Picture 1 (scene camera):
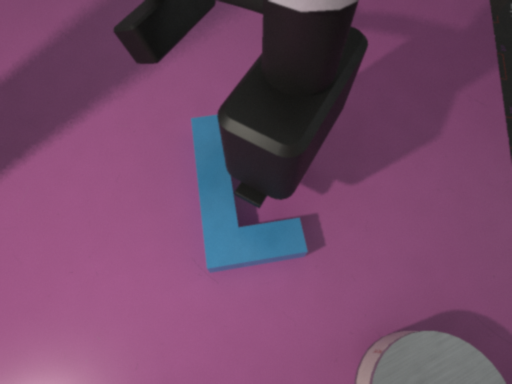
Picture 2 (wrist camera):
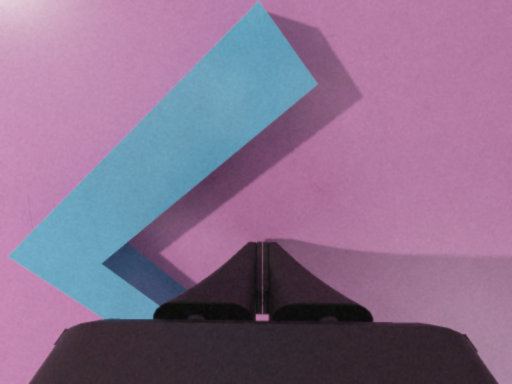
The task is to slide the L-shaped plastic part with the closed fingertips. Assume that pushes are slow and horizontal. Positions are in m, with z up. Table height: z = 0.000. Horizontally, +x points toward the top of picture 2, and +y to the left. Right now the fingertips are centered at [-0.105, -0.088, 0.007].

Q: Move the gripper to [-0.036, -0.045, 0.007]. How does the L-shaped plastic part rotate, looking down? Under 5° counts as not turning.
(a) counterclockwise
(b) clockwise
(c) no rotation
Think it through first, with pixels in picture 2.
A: The push goes from [262, 252] to [139, 93].
In picture 2, it goes mostly up.
The center of mass is at [143, 211].
The push's line passes right of the center of mass.
Pushing up, right of the center of mass, turns it counterclockwise.
Answer: a
